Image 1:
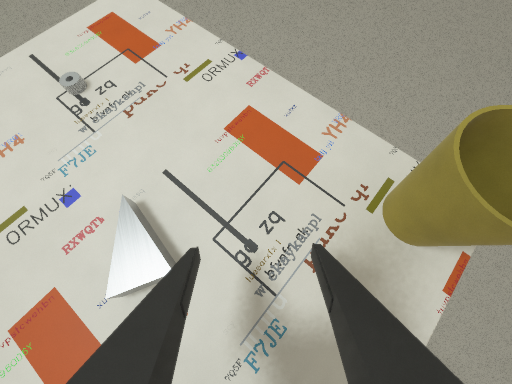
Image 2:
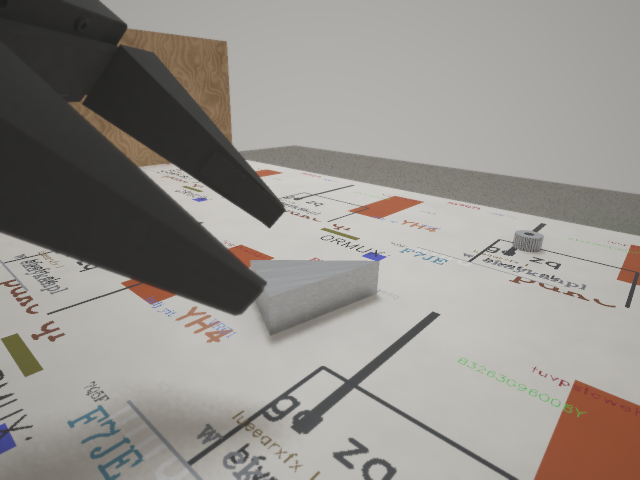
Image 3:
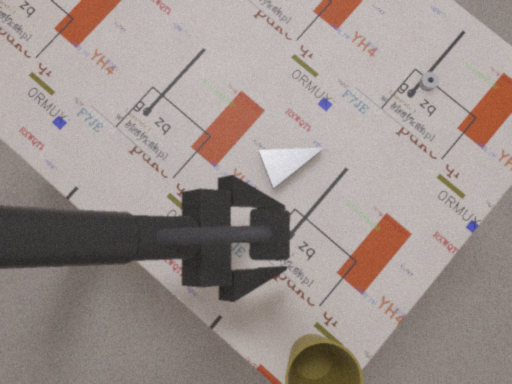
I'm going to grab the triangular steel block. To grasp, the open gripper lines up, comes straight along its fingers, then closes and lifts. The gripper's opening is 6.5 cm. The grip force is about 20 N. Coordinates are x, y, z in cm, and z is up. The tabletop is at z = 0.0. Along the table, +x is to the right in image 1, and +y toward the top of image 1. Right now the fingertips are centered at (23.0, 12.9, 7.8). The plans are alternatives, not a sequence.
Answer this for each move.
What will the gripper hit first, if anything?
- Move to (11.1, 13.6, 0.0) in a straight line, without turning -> The triangular steel block
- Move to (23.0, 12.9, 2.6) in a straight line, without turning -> Nothing
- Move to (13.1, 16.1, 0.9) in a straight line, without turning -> The triangular steel block
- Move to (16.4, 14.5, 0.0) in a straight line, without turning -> The triangular steel block
